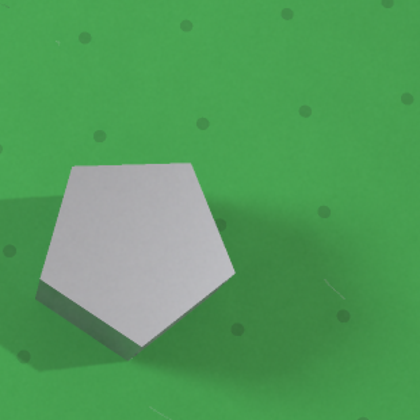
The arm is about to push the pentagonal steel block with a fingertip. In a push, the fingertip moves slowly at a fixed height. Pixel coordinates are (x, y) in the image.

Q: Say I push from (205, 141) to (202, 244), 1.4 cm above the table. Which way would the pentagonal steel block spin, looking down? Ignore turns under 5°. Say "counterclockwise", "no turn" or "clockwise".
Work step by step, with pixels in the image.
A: In the image, it goes mostly down.
The center of mass is at (129, 256).
The push's line passes right of the center of mass.
Pushing down, right of the center of mass, turns it clockwise.
Answer: clockwise
